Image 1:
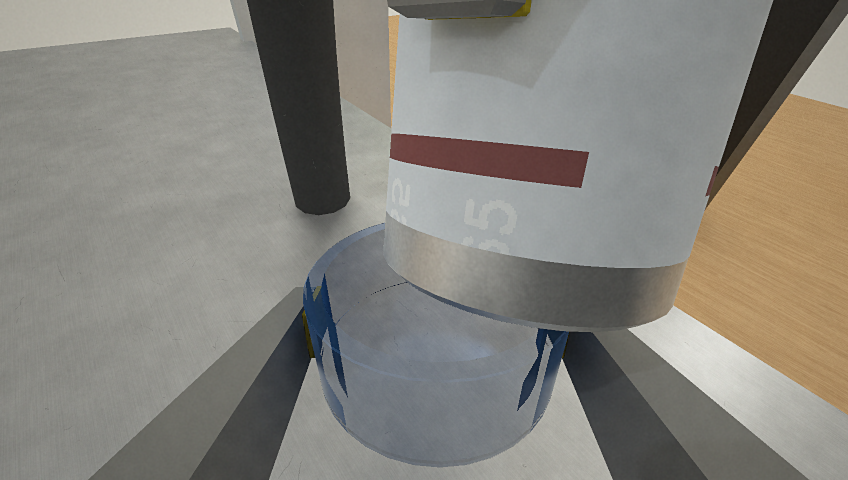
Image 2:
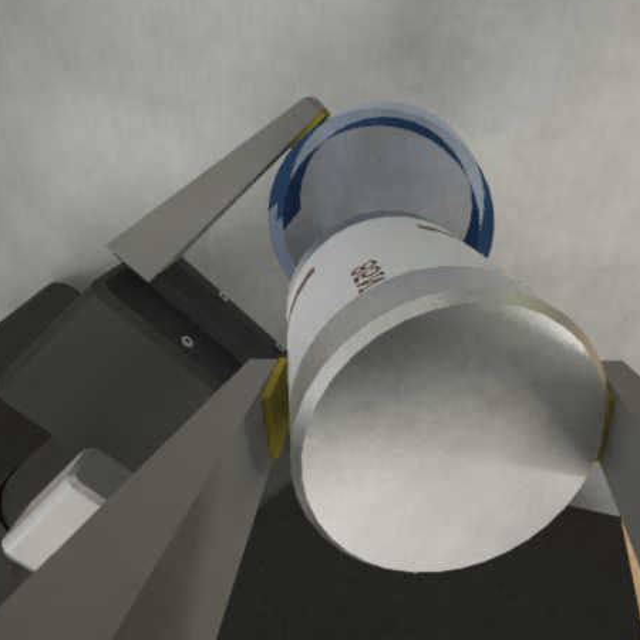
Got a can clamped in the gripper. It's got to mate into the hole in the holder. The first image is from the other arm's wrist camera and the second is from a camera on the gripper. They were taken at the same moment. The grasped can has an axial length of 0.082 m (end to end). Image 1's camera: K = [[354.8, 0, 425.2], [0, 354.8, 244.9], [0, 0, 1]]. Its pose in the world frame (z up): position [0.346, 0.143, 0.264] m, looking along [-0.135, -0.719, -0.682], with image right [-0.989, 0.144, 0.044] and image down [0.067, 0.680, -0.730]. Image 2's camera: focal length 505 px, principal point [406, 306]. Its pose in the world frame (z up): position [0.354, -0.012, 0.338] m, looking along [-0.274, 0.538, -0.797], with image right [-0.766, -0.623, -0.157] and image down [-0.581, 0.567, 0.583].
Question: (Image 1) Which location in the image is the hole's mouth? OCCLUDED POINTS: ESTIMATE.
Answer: [437, 272]
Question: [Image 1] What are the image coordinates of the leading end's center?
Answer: [514, 267]
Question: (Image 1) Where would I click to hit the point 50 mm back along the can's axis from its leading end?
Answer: [555, 43]
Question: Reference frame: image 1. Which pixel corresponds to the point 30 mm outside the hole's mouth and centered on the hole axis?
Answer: [439, 176]
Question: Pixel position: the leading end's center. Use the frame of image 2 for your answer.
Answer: [384, 305]
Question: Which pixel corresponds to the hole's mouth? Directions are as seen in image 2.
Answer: [380, 229]
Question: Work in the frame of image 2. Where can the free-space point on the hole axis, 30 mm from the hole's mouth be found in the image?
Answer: [373, 260]
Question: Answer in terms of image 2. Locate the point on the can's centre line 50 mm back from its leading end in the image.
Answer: [421, 374]
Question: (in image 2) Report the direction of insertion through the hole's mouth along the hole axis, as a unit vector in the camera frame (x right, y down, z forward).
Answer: [0.02, -0.44, 0.90]
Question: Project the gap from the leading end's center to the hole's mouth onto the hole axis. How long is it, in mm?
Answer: 12 mm
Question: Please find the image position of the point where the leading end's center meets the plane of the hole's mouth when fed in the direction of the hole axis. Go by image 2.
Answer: [386, 291]
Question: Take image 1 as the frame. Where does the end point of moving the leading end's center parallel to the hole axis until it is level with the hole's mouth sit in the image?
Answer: [509, 303]
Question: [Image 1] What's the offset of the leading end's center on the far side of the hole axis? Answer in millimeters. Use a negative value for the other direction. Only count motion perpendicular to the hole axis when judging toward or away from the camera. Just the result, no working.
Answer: -11
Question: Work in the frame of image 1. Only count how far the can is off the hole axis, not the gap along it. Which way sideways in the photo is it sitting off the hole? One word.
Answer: right
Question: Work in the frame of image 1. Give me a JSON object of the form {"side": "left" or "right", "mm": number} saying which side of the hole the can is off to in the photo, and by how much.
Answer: {"side": "right", "mm": 21}
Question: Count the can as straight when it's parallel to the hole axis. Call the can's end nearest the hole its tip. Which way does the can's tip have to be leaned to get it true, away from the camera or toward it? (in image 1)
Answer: Away
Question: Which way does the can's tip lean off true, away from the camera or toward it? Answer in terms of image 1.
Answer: Toward
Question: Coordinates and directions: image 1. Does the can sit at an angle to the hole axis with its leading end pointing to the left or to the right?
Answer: Left
